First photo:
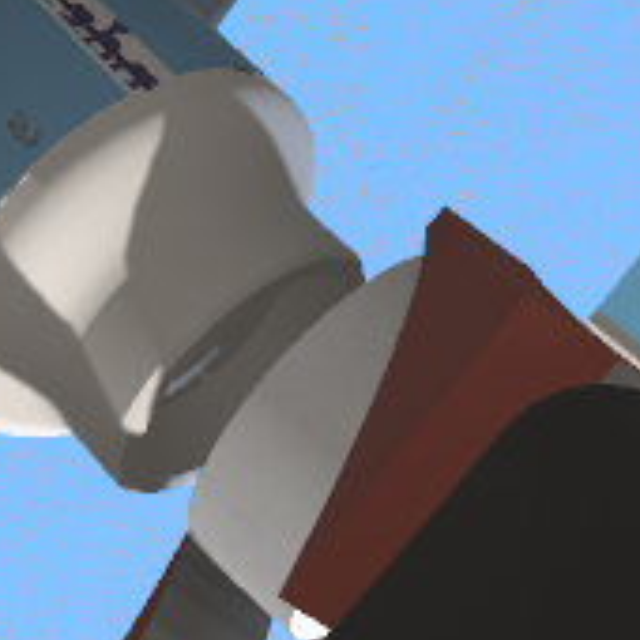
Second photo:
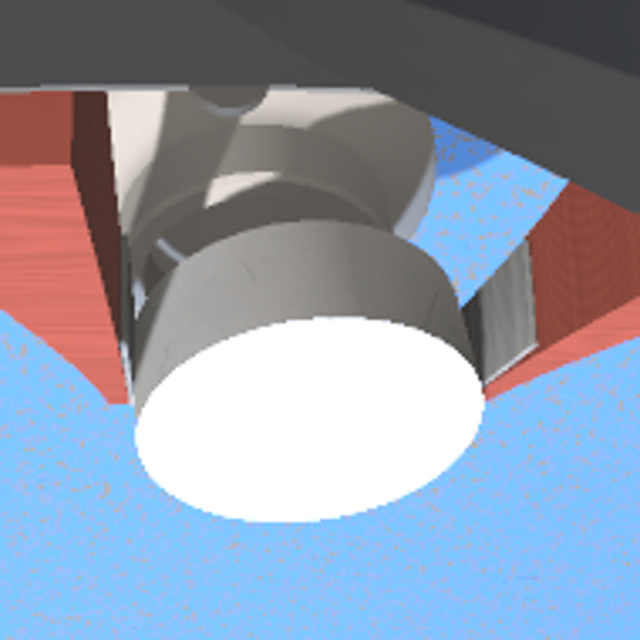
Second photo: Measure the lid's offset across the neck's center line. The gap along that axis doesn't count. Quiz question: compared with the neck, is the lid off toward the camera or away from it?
Away from it

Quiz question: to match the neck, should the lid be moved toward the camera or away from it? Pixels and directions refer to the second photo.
Toward it

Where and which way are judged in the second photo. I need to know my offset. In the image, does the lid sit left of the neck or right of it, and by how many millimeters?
Right of it, 5 mm

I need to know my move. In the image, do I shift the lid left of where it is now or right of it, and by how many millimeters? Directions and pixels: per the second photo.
Left of it, 5 mm

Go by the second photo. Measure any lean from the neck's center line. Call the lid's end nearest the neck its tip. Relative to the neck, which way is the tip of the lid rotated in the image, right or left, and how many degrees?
Left, 3 degrees

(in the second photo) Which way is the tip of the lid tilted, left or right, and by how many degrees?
Left, 3 degrees
